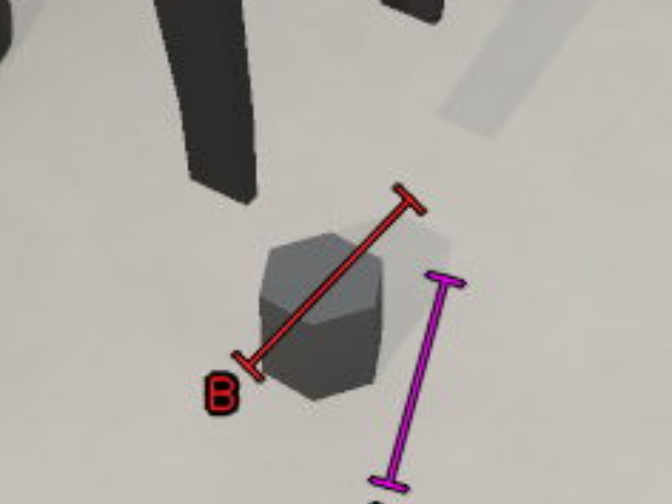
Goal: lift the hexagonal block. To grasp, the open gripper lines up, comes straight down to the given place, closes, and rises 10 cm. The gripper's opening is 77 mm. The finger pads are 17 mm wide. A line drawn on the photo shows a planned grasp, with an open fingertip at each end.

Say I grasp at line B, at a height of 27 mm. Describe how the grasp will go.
It's held firmly, and lifts cleanly.
